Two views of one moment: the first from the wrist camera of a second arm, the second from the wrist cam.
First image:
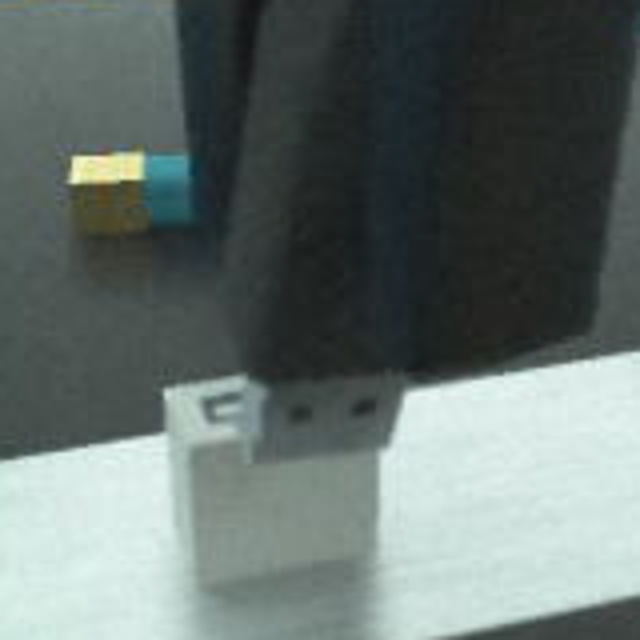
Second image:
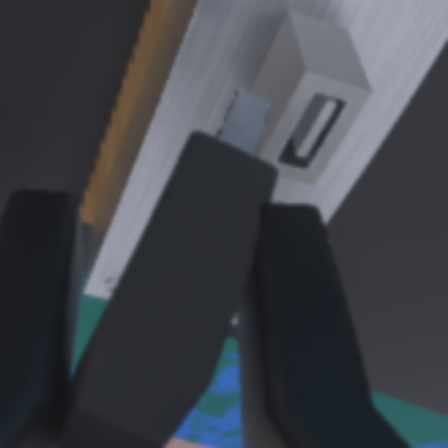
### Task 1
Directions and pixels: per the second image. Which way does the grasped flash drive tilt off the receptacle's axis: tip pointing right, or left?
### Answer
right
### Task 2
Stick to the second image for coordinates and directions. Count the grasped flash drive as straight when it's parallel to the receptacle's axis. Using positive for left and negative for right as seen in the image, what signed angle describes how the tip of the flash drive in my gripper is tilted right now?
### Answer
-17°
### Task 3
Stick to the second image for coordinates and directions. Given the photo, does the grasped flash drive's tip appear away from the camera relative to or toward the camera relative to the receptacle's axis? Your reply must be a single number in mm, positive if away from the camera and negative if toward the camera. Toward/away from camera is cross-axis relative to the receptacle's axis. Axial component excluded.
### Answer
-4.7
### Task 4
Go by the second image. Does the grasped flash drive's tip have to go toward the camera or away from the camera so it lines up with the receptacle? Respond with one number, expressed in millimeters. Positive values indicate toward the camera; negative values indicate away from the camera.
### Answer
-4.7
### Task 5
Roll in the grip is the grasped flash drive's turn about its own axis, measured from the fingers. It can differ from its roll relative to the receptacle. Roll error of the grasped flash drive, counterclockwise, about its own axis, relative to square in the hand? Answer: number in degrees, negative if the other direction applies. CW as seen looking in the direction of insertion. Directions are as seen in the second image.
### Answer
-14
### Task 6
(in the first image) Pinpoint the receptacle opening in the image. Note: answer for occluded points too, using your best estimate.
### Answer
(270, 400)
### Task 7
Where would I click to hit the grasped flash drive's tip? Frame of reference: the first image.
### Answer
(313, 437)
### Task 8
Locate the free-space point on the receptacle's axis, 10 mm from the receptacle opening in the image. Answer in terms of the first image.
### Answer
(267, 299)
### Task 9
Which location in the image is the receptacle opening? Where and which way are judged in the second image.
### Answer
(310, 132)
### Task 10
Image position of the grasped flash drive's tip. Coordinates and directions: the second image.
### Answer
(237, 129)
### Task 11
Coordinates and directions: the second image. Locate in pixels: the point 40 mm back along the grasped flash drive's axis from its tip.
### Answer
(117, 416)
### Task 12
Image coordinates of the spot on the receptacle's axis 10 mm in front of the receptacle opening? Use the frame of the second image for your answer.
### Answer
(323, 187)
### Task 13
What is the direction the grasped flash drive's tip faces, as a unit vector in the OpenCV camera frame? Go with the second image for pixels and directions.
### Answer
[0.38, -0.62, 0.69]
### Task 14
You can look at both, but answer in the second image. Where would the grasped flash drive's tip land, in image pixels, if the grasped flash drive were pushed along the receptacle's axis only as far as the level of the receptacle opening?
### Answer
(236, 116)
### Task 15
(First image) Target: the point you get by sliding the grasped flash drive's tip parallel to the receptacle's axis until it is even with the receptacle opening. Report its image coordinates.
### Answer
(313, 462)
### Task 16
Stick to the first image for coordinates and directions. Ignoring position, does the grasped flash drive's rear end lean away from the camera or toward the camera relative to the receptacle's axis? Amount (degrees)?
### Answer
toward, 15°
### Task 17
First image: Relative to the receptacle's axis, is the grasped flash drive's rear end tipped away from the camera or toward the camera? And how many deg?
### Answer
toward, 15°
